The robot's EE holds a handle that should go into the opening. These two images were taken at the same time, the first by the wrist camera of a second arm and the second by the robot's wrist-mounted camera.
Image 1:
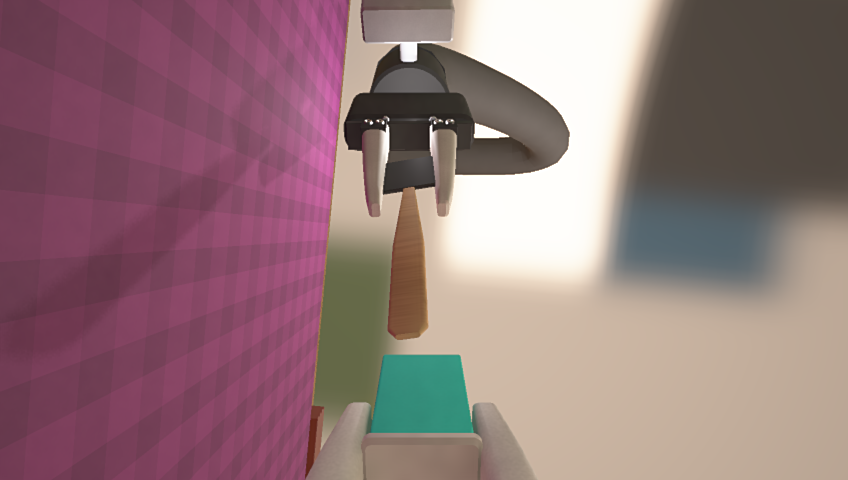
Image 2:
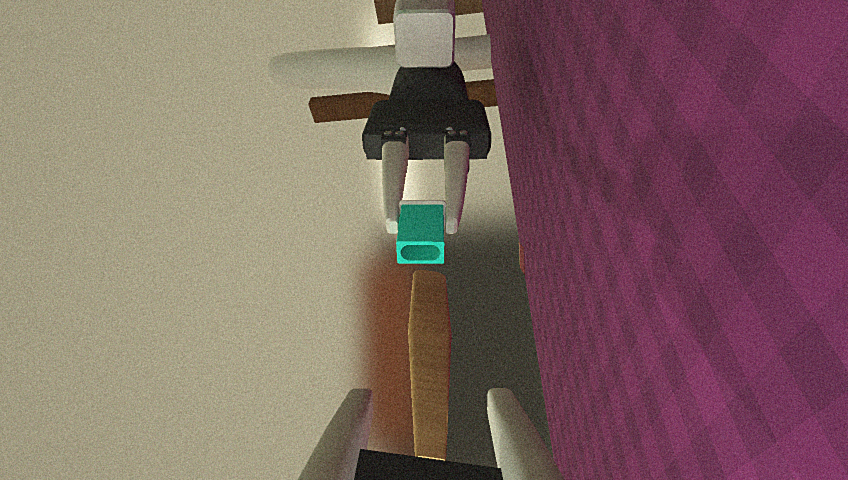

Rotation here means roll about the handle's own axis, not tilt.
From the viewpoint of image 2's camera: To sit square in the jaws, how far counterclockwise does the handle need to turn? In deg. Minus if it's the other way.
9
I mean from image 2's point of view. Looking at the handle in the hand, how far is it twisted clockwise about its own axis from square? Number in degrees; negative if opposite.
9
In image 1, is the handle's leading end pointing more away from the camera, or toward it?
Toward
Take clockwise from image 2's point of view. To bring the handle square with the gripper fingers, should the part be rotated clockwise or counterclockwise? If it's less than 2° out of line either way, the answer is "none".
Counterclockwise
